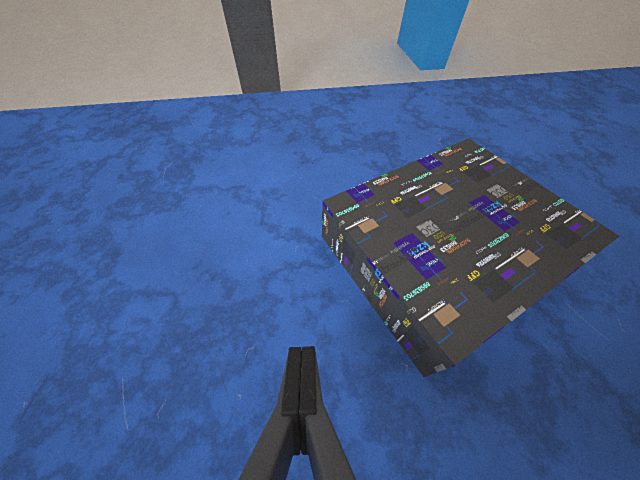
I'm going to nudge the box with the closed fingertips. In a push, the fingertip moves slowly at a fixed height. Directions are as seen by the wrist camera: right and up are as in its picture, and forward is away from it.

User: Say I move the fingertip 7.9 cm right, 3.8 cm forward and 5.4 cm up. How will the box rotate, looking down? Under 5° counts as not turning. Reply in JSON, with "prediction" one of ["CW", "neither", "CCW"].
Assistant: {"prediction": "neither"}

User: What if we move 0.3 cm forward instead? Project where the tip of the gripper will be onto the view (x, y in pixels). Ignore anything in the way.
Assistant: (303, 360)

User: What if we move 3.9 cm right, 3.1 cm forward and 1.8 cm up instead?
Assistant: (378, 301)
